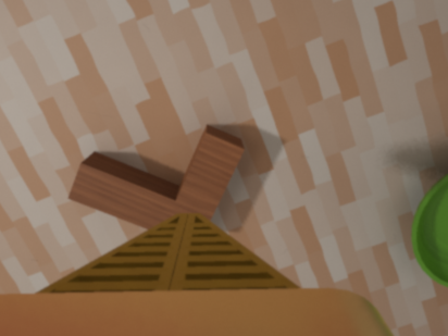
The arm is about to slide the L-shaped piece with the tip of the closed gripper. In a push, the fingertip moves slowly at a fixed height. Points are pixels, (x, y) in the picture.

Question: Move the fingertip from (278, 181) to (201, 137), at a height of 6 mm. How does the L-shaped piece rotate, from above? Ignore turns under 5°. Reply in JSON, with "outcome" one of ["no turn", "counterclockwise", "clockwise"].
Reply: {"outcome": "counterclockwise"}
